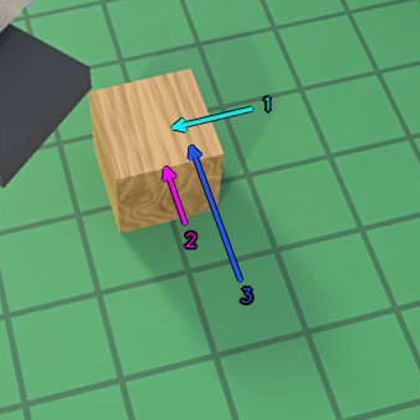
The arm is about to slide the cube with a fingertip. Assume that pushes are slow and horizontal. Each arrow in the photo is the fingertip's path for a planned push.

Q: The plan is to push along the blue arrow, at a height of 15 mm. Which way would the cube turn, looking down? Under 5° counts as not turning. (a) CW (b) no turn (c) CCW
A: c
